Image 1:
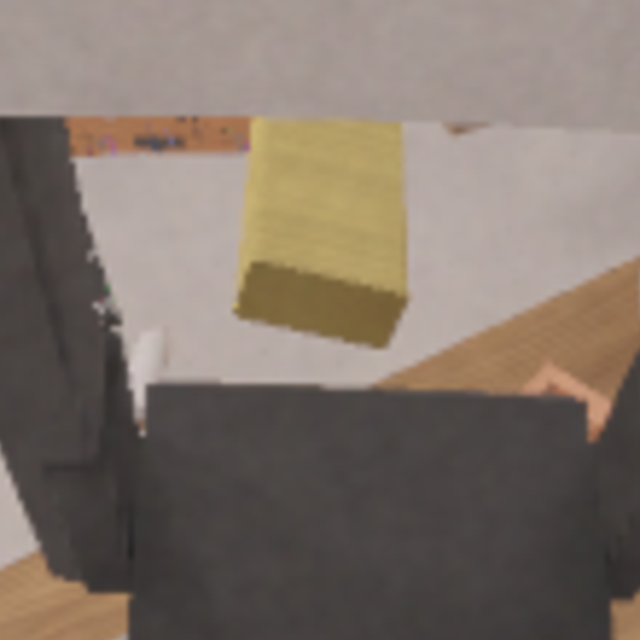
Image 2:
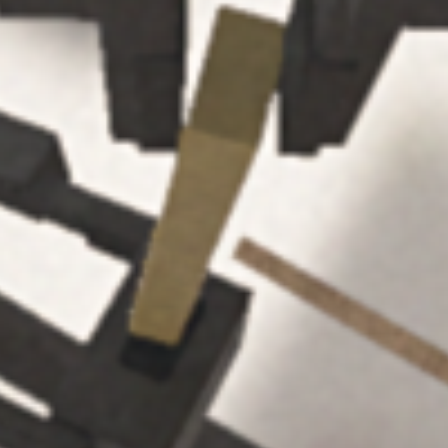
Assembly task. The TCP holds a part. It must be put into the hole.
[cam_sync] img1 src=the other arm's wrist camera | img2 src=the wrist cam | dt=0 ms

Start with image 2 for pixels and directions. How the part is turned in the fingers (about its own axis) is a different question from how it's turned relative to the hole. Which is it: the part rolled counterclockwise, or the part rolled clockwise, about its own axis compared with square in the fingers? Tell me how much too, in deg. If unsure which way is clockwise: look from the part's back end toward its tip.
13 deg clockwise

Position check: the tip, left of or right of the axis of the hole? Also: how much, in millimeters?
0.3 mm left

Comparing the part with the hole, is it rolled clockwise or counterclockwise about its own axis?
Counterclockwise

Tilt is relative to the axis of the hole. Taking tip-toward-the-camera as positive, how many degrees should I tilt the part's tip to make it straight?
4 degrees

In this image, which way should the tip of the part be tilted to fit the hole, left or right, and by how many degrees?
Right, 5 degrees
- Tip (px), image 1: (320, 306)
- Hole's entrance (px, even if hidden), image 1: (322, 450)
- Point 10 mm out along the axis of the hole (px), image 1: (321, 392)
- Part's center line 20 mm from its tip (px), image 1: (323, 219)
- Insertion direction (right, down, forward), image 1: [-0.01, 0.86, -0.51]
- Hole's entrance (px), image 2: (163, 331)
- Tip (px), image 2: (163, 292)
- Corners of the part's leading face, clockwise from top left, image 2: (151, 241), (199, 254), (176, 344), (127, 331)
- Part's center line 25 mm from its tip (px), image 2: (176, 256)
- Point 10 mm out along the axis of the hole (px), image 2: (163, 317)
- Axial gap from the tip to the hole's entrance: 25.4 mm
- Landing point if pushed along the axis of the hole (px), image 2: (161, 330)
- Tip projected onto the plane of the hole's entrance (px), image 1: (321, 449)
